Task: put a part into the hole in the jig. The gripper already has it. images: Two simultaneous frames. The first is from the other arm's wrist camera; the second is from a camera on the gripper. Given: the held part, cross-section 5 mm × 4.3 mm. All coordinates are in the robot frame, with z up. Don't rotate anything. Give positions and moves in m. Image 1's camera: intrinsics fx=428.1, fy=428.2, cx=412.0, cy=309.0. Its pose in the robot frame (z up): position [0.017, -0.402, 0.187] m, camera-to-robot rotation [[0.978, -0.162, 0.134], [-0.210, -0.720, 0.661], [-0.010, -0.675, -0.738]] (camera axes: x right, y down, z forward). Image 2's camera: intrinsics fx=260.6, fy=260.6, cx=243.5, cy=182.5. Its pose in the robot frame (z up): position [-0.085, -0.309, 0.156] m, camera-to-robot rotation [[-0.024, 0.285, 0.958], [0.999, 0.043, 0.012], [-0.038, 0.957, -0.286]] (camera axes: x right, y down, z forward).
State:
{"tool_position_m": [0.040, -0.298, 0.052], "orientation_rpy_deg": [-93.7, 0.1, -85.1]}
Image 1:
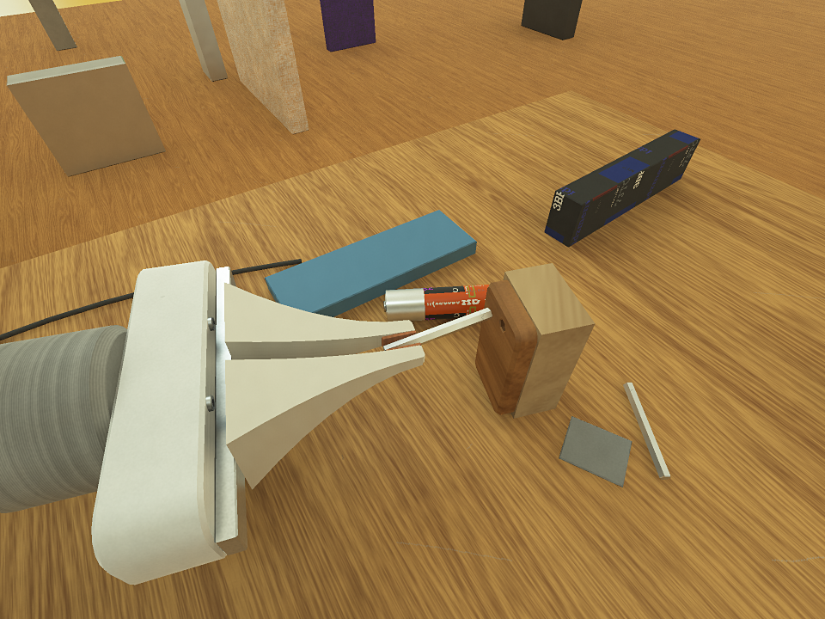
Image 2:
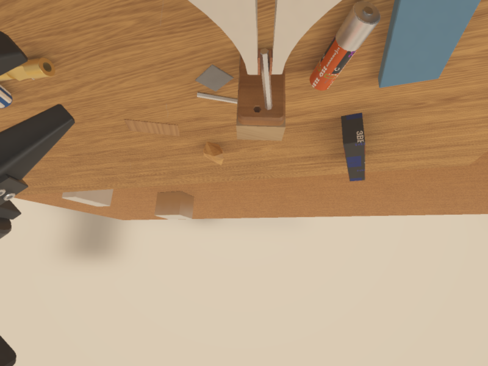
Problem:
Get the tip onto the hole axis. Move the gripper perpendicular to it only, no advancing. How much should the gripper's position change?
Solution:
[0.000, -0.008, 0.000]

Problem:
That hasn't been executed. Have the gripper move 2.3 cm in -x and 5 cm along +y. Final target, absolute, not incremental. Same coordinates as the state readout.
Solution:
[0.017, -0.248, 0.052]
